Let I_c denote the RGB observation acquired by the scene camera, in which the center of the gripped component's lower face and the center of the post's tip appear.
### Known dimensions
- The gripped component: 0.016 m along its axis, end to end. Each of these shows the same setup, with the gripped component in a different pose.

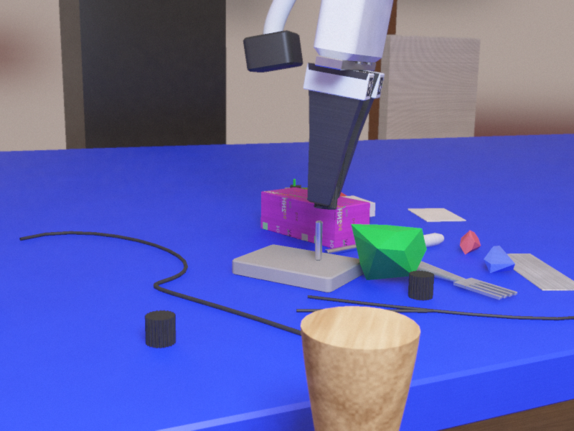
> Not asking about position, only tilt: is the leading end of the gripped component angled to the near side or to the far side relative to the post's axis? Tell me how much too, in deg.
near side, 17.6°
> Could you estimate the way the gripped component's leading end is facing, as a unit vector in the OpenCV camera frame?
[-0.10, 0.99, -0.10]

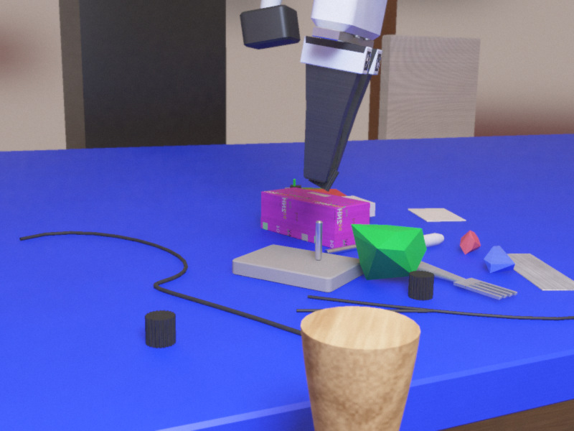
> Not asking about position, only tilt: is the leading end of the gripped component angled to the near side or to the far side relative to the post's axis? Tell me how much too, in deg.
near side, 7.6°
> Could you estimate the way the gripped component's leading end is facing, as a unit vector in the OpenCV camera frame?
[-0.49, 0.87, 0.09]

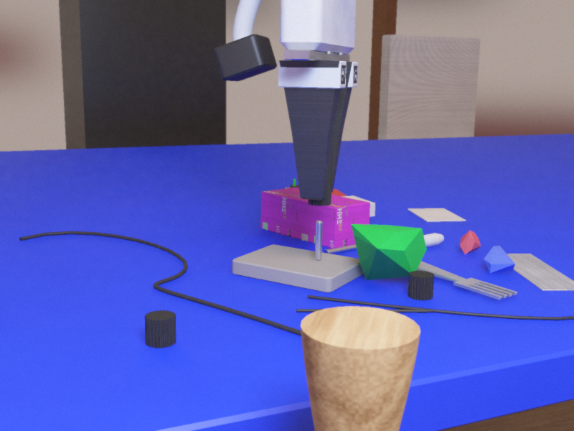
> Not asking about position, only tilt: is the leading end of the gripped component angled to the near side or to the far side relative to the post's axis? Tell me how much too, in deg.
0.0°
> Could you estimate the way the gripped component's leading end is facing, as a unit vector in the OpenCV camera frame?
[-0.01, 0.98, 0.20]

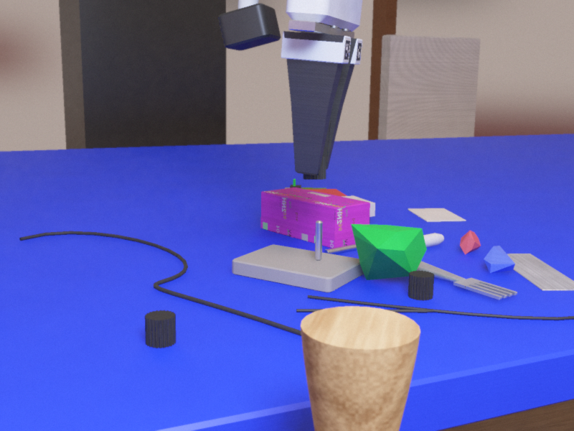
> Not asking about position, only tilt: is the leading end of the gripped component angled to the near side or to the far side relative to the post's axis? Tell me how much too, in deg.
near side, 6.2°
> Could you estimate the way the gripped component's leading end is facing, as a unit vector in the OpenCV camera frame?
[0.01, 1.00, 0.10]

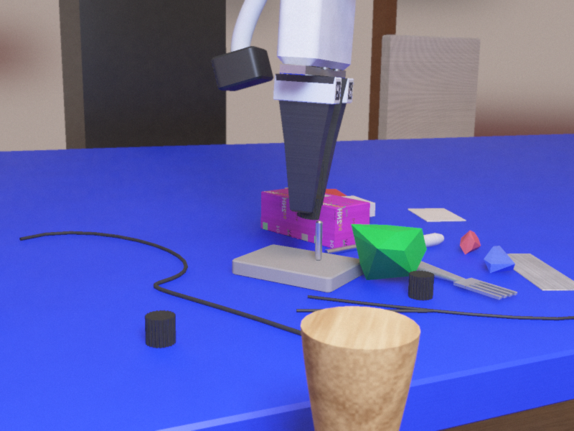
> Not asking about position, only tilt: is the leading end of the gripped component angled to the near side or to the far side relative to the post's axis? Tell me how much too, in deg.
far side, 0.7°
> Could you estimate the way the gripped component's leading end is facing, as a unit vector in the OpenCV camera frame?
[-0.18, 0.96, 0.22]

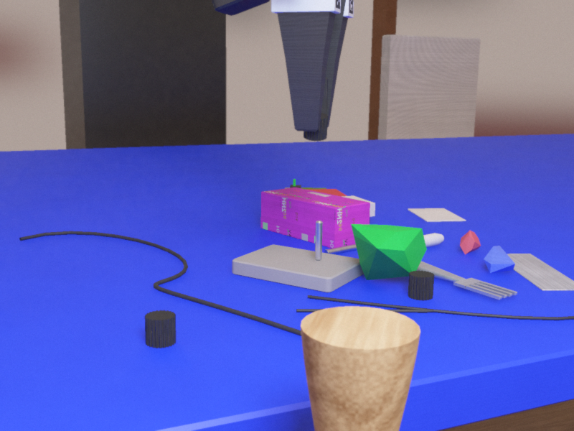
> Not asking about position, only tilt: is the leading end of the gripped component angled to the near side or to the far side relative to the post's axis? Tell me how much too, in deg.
far side, 14.4°
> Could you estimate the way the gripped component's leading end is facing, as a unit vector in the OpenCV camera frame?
[-0.03, 0.90, 0.44]

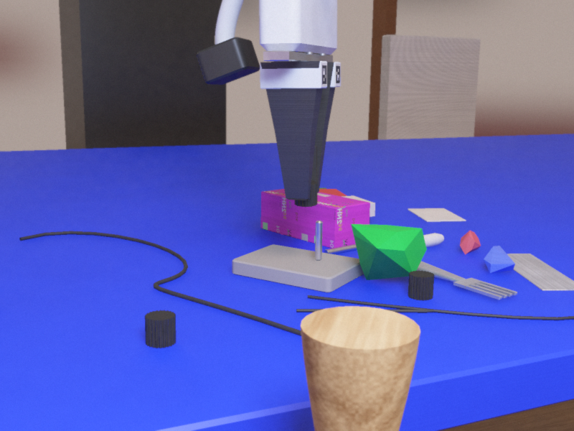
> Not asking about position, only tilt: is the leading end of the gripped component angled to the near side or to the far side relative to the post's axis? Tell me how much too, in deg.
far side, 5.0°
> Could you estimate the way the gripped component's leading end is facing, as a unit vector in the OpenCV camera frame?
[0.01, 0.96, 0.29]

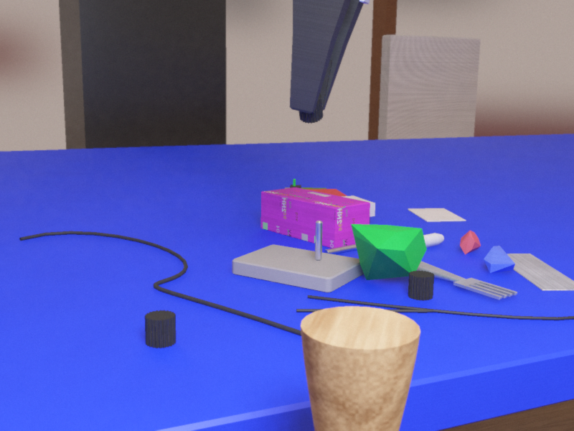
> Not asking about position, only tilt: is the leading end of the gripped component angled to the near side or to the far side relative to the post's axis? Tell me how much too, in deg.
far side, 28.5°
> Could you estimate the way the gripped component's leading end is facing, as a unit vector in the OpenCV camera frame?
[0.12, 0.76, 0.64]
